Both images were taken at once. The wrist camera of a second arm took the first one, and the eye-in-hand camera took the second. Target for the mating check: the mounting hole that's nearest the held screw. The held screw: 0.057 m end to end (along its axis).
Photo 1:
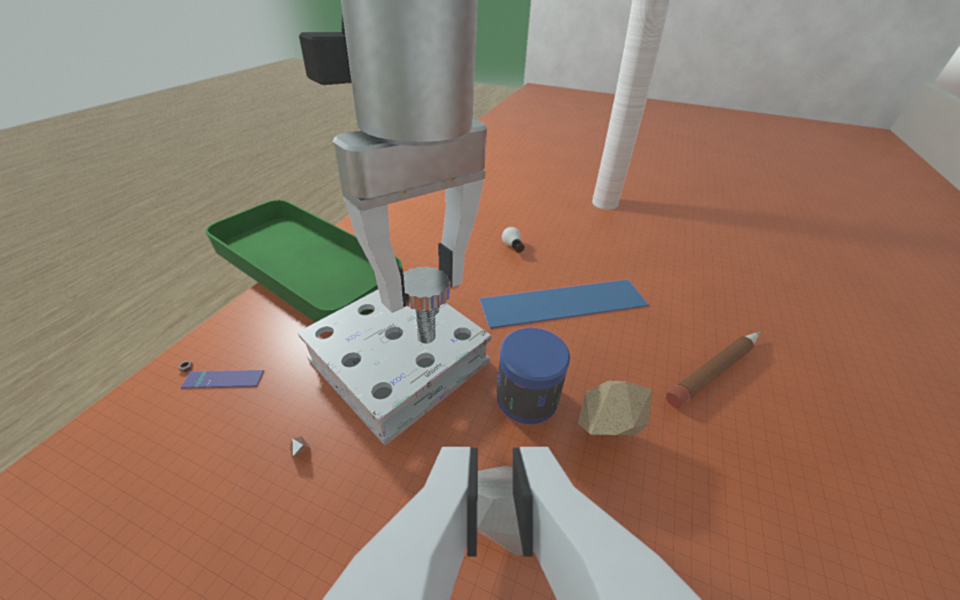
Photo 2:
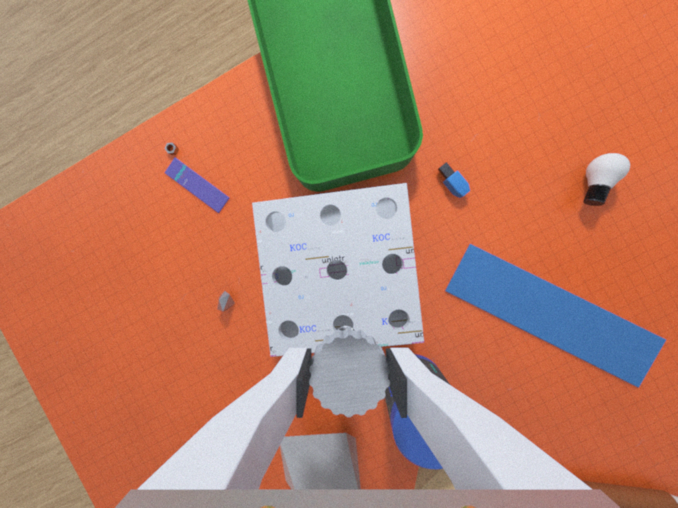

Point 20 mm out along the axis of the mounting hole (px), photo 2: (342, 333)
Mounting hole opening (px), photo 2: (343, 325)

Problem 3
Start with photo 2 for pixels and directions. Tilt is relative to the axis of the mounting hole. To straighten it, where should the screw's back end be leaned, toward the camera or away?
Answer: It should be leaned away from the camera.

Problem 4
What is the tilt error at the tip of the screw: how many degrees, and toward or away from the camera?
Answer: 2° away from the camera

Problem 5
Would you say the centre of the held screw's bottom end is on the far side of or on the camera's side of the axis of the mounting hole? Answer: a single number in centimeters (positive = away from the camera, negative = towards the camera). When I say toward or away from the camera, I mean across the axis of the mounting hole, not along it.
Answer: -0.04
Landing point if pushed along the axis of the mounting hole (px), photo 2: (346, 325)
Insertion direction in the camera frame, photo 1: [-0.03, 0.75, 0.66]
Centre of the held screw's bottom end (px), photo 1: (426, 337)
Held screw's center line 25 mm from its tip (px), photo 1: (425, 314)
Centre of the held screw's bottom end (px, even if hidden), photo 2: (346, 336)
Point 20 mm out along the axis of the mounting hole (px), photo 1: (423, 344)
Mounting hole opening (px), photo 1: (425, 360)
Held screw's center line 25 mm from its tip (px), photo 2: (347, 350)
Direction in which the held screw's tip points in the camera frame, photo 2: [0.00, 0.00, 1.00]

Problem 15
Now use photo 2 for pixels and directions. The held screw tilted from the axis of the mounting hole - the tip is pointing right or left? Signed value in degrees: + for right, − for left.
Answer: -3

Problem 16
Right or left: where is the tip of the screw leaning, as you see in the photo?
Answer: left
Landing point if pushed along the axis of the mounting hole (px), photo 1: (428, 358)
